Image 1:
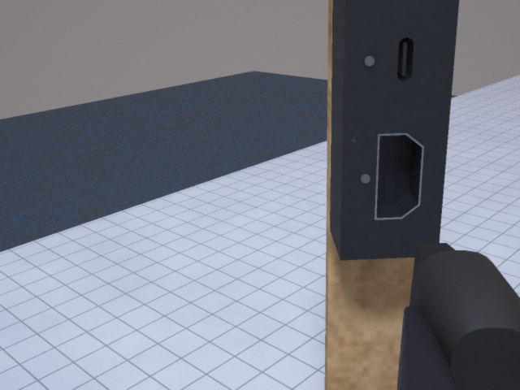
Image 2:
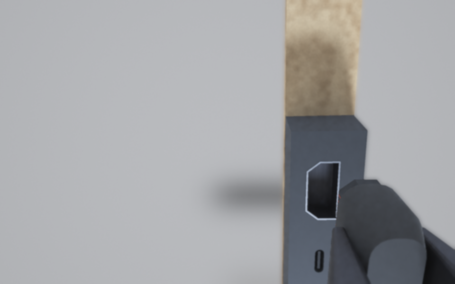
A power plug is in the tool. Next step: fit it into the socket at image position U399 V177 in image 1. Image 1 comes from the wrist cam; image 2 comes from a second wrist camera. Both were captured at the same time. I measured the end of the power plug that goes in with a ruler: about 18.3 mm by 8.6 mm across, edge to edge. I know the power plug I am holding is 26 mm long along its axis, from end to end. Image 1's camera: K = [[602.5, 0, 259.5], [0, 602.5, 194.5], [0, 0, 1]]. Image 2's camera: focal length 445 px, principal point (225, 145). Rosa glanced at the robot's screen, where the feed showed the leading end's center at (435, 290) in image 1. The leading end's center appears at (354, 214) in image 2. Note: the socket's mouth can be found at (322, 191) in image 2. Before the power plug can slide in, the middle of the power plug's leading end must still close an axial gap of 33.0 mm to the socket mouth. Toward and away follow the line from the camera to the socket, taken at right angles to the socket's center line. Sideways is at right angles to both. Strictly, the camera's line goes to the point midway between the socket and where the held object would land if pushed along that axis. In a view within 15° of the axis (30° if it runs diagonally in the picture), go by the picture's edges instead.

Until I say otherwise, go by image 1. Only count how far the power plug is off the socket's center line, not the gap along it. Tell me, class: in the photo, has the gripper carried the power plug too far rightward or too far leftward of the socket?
It has carried it too far leftward.
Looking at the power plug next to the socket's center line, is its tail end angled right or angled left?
Left
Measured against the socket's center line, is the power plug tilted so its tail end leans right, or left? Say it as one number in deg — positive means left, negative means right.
2
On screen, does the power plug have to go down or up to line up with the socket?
Up
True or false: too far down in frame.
True
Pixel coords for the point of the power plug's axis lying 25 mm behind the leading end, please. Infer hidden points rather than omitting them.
(484, 382)
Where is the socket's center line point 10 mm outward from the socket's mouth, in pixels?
(411, 192)
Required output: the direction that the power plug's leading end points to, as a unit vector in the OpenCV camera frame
[0.01, -0.35, 0.94]
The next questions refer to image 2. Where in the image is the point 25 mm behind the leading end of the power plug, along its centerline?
(393, 280)
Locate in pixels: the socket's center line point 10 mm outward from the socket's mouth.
(328, 206)
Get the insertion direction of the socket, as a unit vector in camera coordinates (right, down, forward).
[0.03, -0.33, 0.94]
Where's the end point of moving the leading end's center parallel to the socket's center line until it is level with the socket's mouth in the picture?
(328, 163)
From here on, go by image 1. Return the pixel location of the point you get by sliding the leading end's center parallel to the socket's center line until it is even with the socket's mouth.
(390, 217)
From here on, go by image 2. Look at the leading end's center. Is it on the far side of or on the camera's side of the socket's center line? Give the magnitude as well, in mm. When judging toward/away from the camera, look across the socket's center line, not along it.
Camera's side, 8.1 mm
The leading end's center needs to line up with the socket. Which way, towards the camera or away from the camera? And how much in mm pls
Away, 8.1 mm
